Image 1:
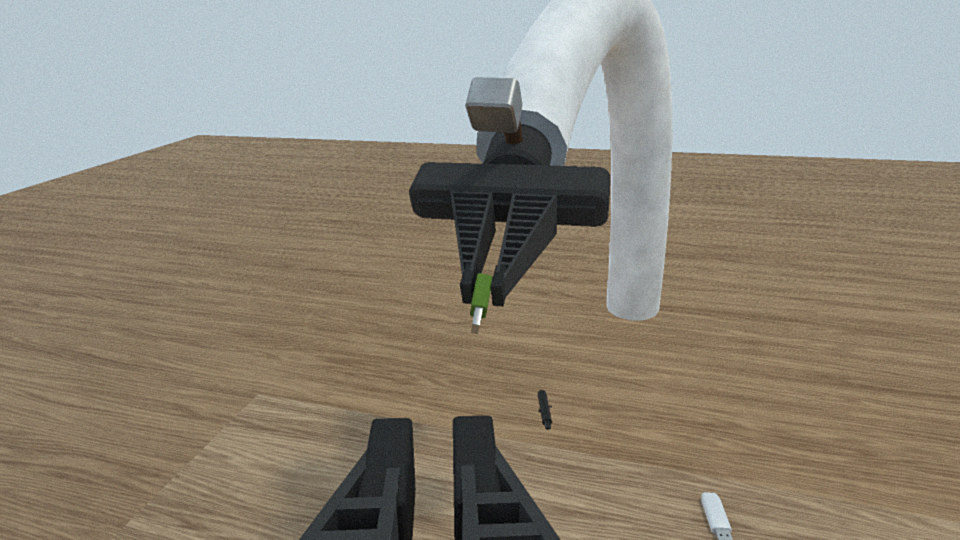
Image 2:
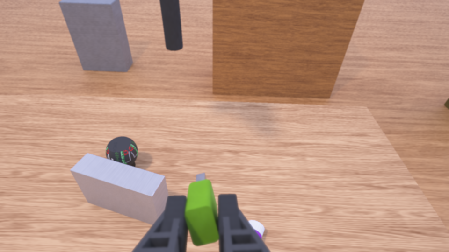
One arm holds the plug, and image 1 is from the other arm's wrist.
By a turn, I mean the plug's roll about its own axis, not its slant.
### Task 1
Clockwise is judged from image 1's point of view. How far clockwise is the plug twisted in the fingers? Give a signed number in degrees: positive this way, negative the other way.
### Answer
+13
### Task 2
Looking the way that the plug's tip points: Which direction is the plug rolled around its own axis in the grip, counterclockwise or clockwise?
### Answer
counterclockwise
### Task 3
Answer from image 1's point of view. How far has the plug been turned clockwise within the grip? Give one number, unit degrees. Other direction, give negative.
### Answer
+13
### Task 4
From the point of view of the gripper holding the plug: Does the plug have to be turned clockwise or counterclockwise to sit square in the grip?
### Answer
clockwise
